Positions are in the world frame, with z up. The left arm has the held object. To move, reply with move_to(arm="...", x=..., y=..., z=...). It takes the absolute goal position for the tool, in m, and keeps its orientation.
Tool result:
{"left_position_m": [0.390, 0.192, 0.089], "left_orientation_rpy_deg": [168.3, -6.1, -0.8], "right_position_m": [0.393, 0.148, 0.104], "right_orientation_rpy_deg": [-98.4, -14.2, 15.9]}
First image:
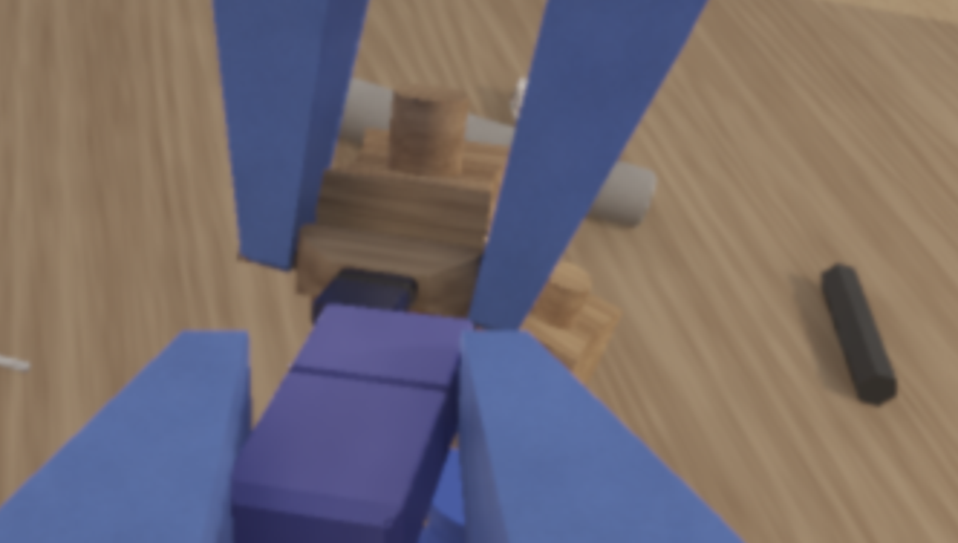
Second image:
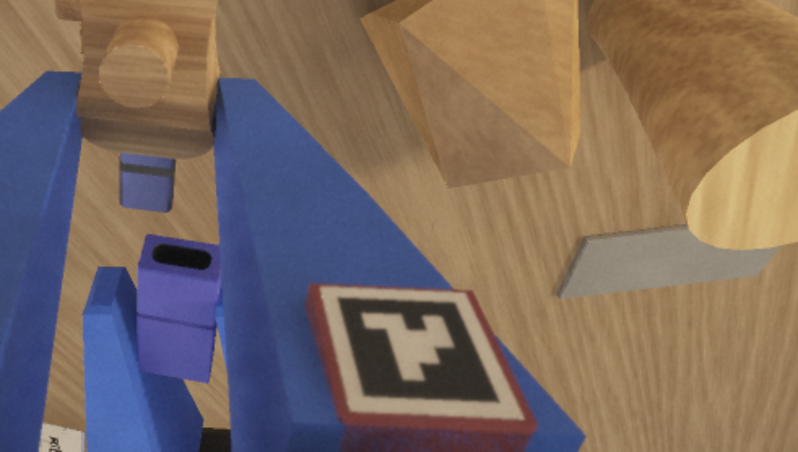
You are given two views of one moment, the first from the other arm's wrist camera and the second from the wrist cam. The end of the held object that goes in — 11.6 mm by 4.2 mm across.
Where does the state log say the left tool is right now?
[0.390, 0.192, 0.089]

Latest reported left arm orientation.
[168.3, -6.1, -0.8]
